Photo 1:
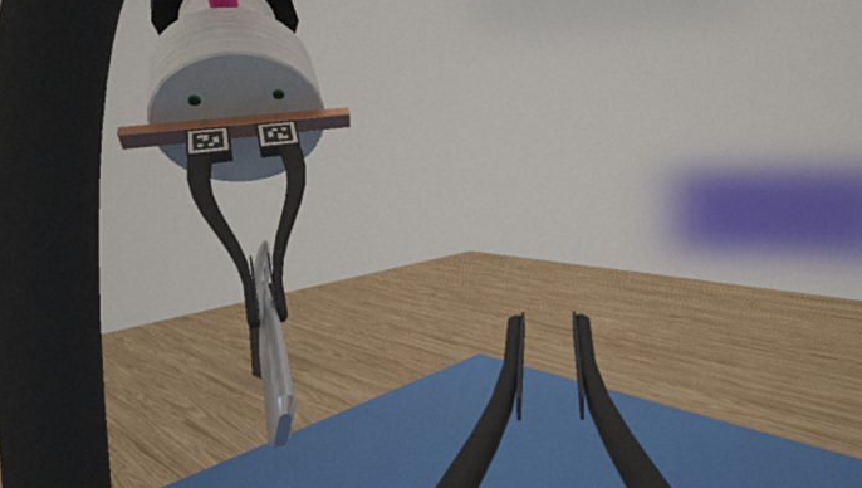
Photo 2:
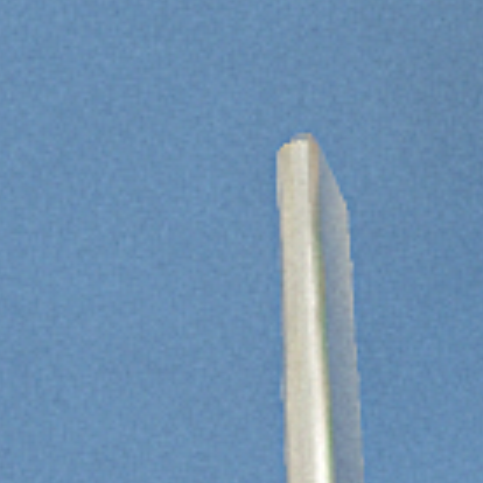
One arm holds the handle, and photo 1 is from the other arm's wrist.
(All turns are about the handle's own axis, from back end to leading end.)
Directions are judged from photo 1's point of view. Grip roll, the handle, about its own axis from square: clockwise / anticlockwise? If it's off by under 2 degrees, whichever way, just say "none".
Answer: Clockwise

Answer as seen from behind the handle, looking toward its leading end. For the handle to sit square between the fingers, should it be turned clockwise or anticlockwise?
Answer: Clockwise

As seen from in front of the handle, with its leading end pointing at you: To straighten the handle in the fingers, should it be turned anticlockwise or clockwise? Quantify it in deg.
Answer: Anticlockwise, 17.6 degrees

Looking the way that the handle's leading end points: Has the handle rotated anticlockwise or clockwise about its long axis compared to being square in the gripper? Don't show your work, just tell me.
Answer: Anticlockwise

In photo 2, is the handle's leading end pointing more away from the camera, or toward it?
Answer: Away
